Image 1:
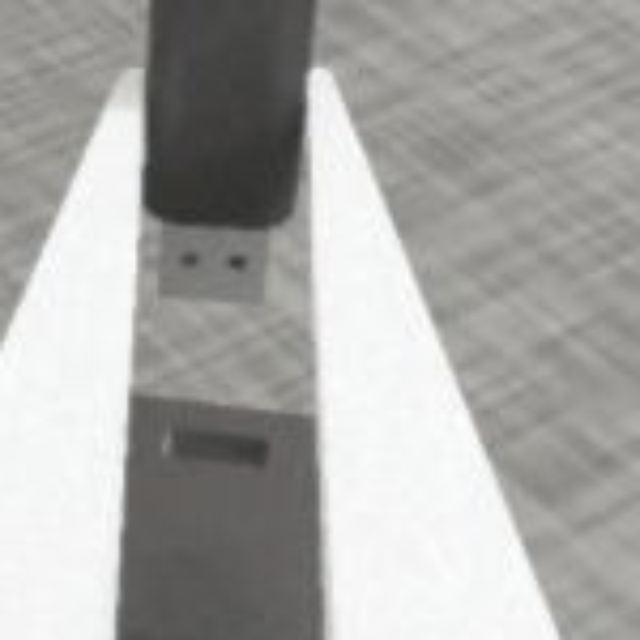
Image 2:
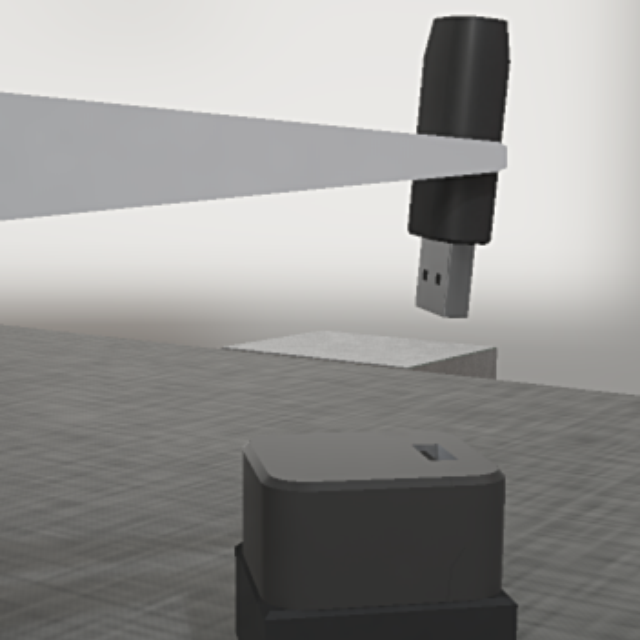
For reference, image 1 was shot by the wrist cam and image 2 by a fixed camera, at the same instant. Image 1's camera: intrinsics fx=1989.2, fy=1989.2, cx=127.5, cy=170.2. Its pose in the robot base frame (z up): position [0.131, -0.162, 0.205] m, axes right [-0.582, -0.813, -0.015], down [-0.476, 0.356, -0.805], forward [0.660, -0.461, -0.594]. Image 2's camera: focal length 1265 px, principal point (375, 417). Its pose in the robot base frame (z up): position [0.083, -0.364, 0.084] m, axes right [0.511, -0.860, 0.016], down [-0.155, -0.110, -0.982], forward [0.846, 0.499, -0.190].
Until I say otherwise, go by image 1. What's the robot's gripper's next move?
Tilt the gripped plug's upper end 3 degrees to the left and 3 degrees toward the viewer, pivoting on its leading end. Turn it 8 degrees clockwise, as seen from its upper end. Move the gripped plug 0.9 mm to the right and 0.9 mm toward the viewer. Then guide it straight in.
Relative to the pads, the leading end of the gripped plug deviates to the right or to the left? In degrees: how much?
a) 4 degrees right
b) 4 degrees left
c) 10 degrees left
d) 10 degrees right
b
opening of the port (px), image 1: (216, 446)
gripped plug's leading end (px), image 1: (210, 291)
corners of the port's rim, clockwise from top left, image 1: (168, 426), (270, 439), (265, 467), (161, 454)
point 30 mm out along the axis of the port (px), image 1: (219, 249)
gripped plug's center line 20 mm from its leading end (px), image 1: (222, 140)
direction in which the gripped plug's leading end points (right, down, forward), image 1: [-0.04, 0.84, 0.55]
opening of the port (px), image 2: (434, 452)
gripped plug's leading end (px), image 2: (440, 312)
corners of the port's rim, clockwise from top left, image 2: (410, 444), (438, 443), (458, 459), (429, 460)
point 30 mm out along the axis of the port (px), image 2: (438, 271)
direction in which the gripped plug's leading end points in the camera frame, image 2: [-0.09, 0.97, 0.22]
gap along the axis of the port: 23.3 mm
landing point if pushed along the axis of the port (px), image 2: (437, 450)
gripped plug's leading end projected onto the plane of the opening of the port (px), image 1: (208, 441)
